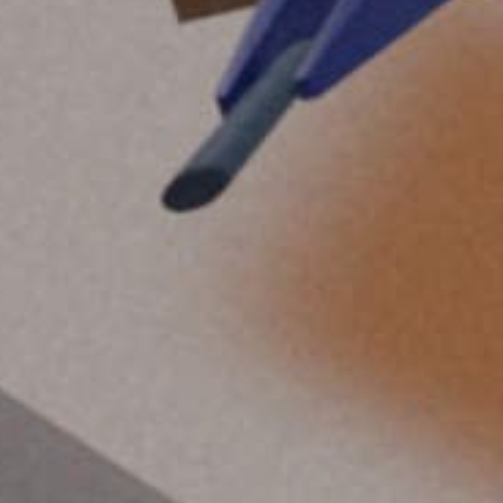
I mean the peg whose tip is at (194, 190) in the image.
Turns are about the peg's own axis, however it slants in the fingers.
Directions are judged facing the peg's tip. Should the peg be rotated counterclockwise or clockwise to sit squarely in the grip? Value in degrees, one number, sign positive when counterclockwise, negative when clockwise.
-16
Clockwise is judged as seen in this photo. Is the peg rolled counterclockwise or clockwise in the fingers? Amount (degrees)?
16° counterclockwise
